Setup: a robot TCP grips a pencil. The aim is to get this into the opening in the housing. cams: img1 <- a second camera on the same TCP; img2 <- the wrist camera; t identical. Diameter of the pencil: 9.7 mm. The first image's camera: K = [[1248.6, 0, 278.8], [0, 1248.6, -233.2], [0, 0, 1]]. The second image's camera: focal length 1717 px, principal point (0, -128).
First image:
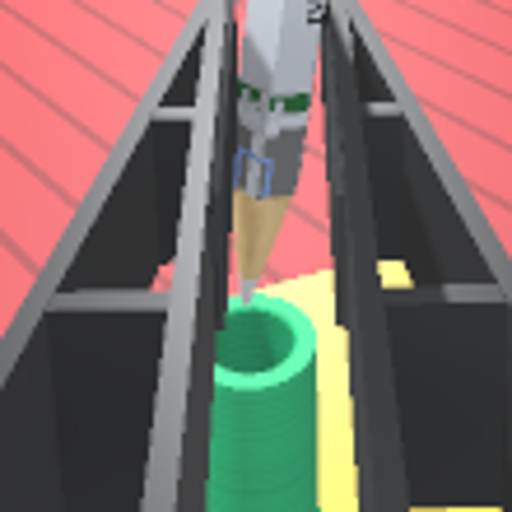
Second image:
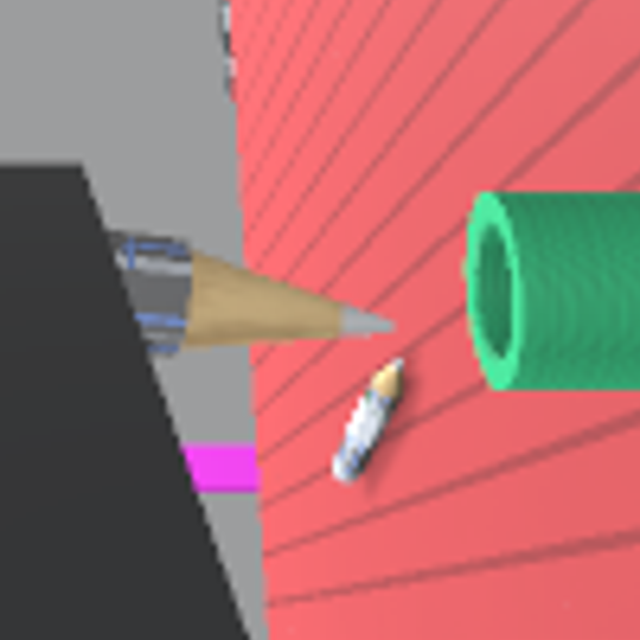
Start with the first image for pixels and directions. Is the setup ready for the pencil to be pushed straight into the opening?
Not yet. Swing the pencil's back end 8° to the left, pivoting on its leading end. Shift the pencil 6 mm further from the camera. Then slide it straight in.
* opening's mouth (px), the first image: (250, 338)
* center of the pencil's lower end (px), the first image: (245, 303)
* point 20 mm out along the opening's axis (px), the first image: (246, 204)
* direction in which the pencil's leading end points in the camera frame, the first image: [-0.12, 0.95, 0.27]
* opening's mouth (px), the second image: (492, 289)
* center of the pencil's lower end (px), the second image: (391, 326)
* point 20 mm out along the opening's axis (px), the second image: (263, 290)
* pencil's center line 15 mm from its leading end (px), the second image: (216, 303)
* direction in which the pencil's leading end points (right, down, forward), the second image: [0.99, 0.14, 0.04]
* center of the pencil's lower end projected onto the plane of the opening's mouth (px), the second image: (510, 326)
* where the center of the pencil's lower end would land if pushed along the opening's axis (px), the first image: (247, 371)
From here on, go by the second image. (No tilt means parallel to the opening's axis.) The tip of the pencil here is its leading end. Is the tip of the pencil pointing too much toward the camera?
No
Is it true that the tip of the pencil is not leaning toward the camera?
Yes
